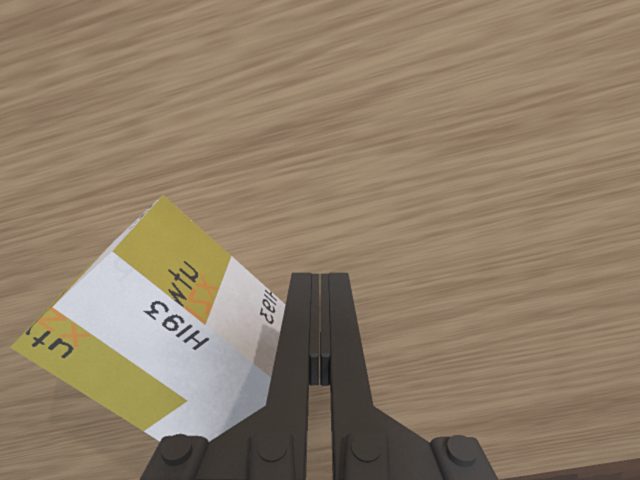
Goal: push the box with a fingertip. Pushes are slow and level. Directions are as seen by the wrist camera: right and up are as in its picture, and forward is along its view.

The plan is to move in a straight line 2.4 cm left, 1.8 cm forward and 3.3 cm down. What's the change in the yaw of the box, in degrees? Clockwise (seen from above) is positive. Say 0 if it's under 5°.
24
